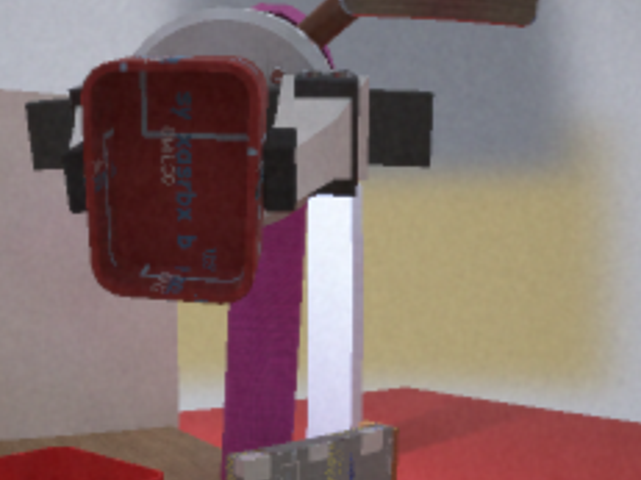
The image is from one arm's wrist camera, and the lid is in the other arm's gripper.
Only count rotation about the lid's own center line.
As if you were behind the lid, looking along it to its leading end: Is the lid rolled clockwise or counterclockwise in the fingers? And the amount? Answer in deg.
Counterclockwise, 3°
